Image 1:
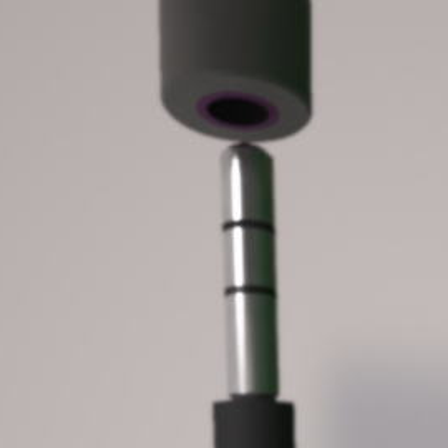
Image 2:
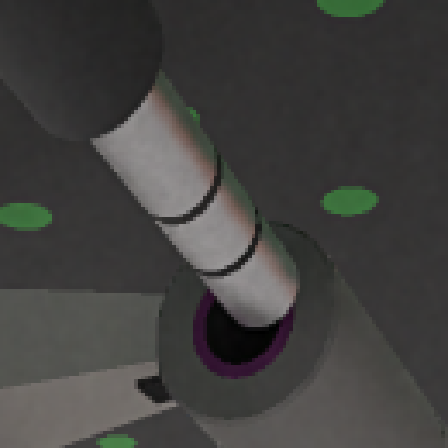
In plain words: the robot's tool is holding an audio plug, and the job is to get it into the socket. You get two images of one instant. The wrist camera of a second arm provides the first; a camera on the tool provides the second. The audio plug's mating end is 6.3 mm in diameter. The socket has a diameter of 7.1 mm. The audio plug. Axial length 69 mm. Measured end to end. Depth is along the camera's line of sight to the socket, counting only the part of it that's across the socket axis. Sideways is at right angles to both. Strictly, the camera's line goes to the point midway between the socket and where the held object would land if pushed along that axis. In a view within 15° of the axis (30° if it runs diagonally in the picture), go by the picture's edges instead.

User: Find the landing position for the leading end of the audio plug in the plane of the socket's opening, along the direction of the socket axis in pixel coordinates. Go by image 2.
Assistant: (279, 311)
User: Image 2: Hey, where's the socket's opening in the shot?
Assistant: (243, 321)
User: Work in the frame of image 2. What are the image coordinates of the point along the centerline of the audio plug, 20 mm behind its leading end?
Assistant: (160, 152)
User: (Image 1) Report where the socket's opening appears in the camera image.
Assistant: (238, 111)
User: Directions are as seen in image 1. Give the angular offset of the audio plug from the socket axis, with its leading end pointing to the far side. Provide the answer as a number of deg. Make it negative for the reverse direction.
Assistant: -1
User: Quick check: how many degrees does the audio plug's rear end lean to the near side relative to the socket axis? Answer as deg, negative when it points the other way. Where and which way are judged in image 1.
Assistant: -1
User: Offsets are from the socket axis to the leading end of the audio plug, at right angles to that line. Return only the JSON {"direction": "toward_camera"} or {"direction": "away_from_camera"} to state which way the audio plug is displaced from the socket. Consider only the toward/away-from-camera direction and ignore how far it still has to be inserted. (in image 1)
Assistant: {"direction": "away_from_camera"}
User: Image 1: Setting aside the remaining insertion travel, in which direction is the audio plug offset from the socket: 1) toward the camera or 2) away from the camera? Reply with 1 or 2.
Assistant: 2
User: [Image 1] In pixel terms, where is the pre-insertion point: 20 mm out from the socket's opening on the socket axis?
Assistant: (240, 288)
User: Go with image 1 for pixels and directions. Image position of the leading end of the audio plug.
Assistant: (246, 150)
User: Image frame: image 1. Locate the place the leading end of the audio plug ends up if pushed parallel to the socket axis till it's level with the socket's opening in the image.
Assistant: (246, 125)
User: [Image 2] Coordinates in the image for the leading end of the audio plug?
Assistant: (266, 294)
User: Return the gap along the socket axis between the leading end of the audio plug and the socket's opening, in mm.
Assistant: 3
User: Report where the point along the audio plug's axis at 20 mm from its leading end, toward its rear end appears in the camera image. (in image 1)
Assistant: (251, 320)
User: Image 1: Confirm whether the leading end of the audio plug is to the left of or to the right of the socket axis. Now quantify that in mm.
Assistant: 1 mm right
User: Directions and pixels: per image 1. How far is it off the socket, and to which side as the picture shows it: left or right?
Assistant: 1 mm to the right
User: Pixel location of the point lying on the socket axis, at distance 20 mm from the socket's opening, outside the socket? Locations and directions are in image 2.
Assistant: (133, 193)
